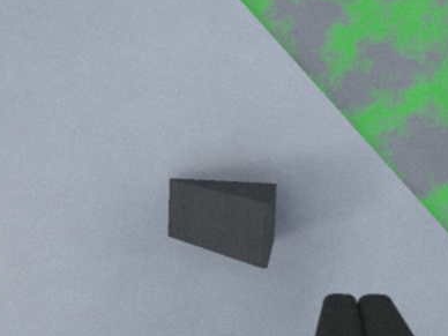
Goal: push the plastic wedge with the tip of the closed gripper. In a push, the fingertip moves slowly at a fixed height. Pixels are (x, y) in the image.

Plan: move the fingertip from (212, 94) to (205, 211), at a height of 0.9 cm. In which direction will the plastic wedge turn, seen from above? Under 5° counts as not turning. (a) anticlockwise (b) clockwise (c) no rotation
a
